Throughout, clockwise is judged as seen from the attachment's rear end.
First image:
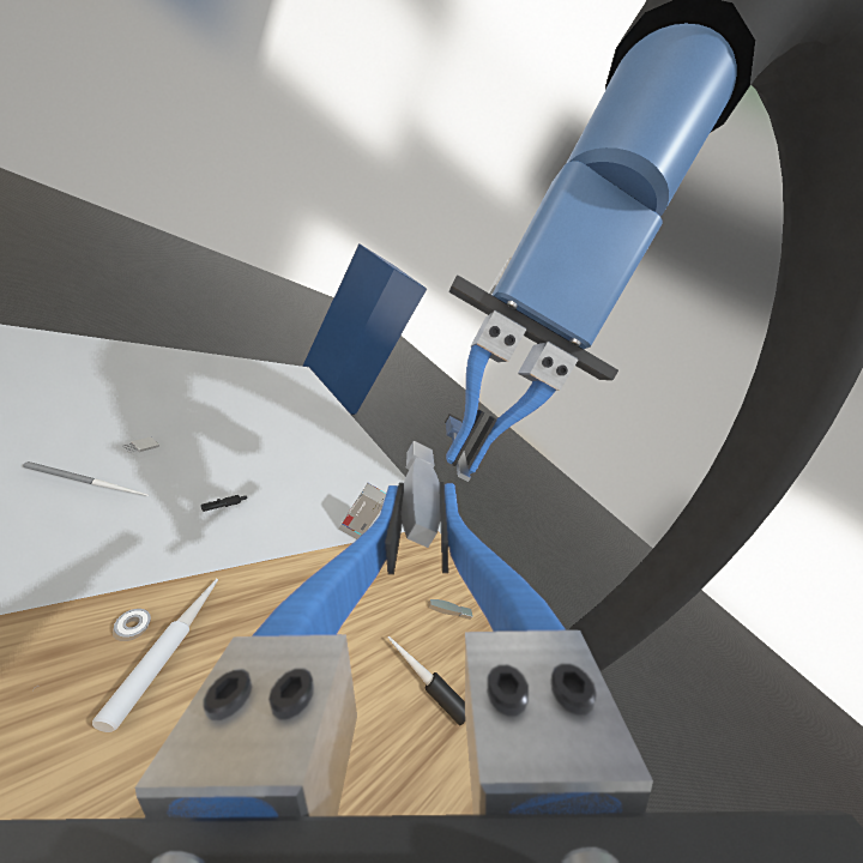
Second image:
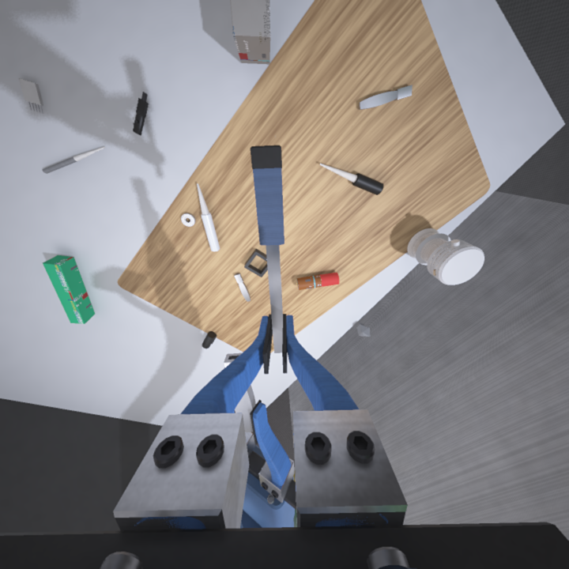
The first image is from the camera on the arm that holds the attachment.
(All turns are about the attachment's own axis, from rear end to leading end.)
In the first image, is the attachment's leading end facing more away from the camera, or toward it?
away

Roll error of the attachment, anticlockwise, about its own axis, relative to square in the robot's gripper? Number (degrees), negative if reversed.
-30

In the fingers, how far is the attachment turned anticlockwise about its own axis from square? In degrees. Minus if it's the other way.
-30
